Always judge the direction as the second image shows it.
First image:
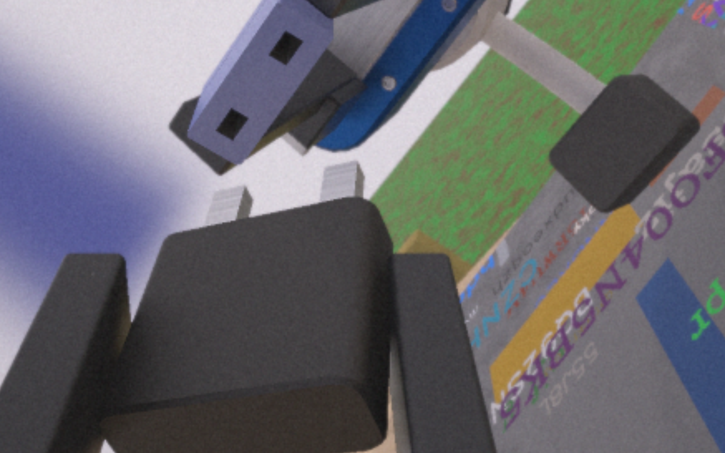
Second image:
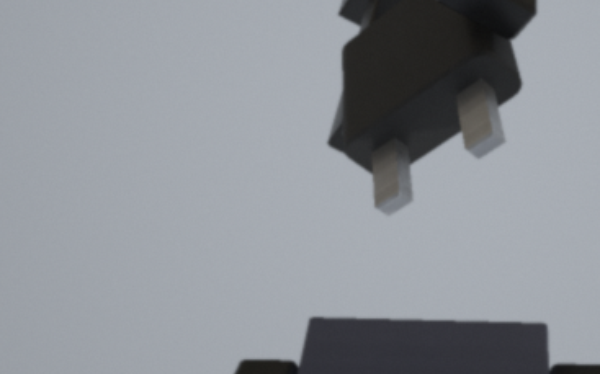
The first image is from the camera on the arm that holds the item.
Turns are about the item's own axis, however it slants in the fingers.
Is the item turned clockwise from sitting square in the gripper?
Yes
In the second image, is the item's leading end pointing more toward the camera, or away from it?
Toward
